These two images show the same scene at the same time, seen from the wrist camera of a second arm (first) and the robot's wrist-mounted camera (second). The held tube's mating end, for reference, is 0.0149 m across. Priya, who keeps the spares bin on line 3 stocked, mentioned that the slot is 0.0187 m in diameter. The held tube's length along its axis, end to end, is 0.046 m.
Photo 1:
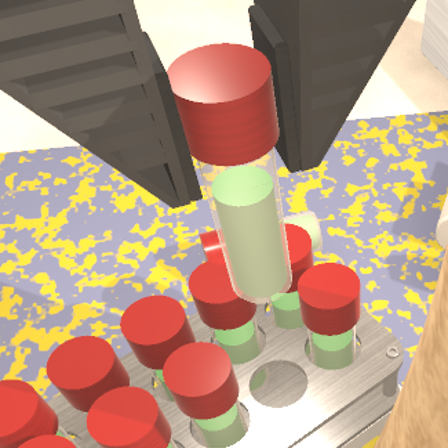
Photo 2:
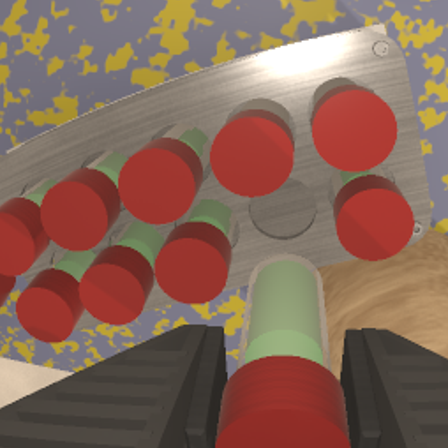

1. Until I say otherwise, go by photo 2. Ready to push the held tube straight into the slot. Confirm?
No. Move the held tube 1.5 mm left. Then push it straight in.
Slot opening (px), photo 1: (278, 383)
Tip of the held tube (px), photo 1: (262, 283)
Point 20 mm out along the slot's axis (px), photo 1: (268, 339)
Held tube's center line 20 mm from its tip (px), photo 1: (247, 209)
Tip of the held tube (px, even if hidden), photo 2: (285, 284)
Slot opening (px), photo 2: (282, 209)
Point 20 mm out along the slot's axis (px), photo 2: (280, 238)
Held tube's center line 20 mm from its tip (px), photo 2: (284, 342)
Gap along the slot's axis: 40.3 mm
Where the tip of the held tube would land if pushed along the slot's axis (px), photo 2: (287, 212)
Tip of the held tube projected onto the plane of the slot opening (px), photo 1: (283, 384)
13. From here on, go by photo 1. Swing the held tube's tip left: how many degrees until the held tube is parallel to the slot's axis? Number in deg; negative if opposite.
0
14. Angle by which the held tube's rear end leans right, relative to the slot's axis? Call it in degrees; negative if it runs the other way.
0
